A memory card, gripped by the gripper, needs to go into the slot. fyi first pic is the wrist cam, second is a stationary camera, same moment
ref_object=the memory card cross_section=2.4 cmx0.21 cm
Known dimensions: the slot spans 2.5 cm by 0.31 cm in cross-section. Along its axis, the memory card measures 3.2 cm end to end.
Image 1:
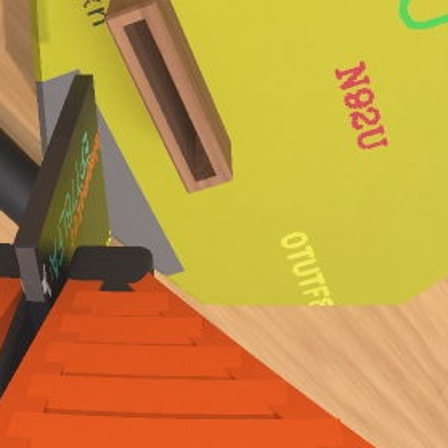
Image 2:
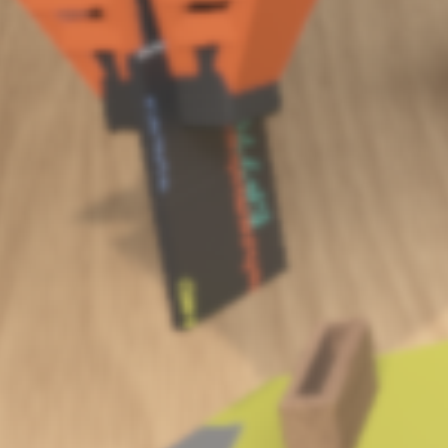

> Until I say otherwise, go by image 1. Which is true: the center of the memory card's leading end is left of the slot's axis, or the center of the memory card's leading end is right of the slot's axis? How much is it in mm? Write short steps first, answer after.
Leading end at (93, 161), slot at (171, 105)
Gap along the axis ≈ 8.1 mm
Pushed straight in, it lands at (101, 127)
Its miss has a component of 66.8 px left
Scale that way ≈ 7.67 px/mm
Offset = 66.8 / 7.67 = 8.7 mm
Answer: 8.7 mm left

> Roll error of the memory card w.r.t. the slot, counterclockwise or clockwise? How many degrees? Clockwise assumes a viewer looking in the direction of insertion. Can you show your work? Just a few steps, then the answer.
Across its leading end, its midline runs from (85, 161) to (102, 161)
Matched to the slot, that would run from (86, 164) to (101, 159)
So it's rolled about 19° clockwise
Answer: 19 degrees clockwise

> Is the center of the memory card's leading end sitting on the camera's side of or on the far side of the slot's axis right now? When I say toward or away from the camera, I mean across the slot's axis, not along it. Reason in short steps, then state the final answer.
Image 1: leading end at (93, 161), slot at (171, 105)
Image 2: leading end at (232, 300), slot at (324, 358)
Let g be the gap along the axis, d the offset away from image 1's camera, and s the offset to the right in image 1
s ≈ -8.7 mm
In image 1 it looks 7.6 mm out along the axis: 0.5 g + 0.86 d + 0.08 s = 7.6
In image 2 it looks 8.4 mm out along the axis: 0.94 g - 0.24 d - 0.22 s = 8.4
Solving: g = 8.2 mm, d = 4.9 mm
Answer: far side

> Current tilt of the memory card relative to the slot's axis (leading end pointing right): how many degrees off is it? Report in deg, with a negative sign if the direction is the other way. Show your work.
Leading end at (93, 161)
20 mm back along its center line: (67, 265)
If it were straight, that would be at (71, 271)
The difference has a component of 4.7 px left
At about 9.78 px/mm, that's 4.7 / 9.78 = 0.5 mm
Its rear end leans asin(0.5 / 20) = 1° that way, so its leading end points right
Answer: 1

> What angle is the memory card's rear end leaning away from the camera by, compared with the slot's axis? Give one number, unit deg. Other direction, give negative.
-2

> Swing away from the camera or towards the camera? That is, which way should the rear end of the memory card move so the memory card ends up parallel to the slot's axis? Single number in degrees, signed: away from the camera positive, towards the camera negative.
2
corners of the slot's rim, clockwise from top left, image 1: (122, 26), (145, 18), (216, 175), (195, 182)
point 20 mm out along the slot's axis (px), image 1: (165, 199)
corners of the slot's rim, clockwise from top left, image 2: (328, 324), (352, 322), (320, 395), (294, 397)
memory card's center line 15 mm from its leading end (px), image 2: (211, 176)
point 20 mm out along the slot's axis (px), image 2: (298, 196)
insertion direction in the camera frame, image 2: [0.12, 0.88, 0.47]
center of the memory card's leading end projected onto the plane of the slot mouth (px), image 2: (243, 364)

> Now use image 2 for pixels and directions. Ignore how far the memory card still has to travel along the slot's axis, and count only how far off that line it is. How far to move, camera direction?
2.5 mm toward the camera.
